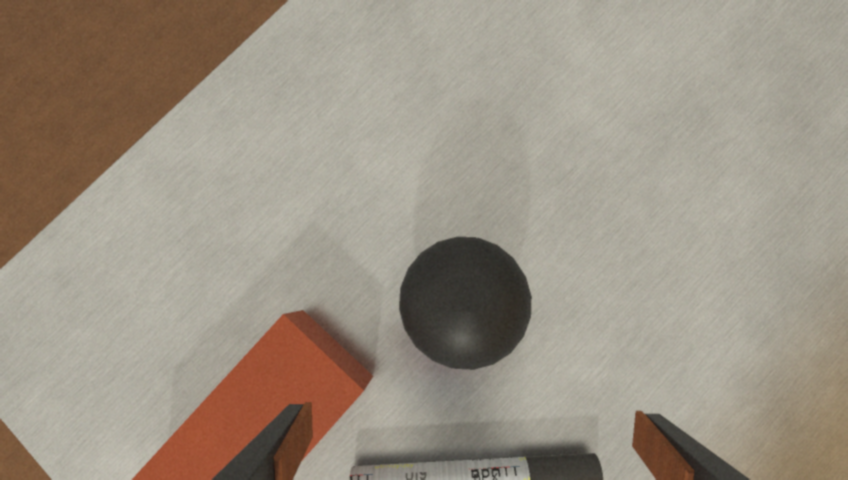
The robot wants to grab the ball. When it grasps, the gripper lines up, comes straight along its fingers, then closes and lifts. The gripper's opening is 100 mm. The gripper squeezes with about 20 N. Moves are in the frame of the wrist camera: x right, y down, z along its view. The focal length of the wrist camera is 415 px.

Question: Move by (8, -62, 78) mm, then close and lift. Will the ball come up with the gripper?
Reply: No.

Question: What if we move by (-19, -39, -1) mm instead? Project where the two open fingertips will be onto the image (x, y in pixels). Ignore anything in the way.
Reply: (251, 294) and (572, 301)

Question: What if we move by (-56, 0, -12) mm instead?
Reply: (107, 436) and (454, 446)
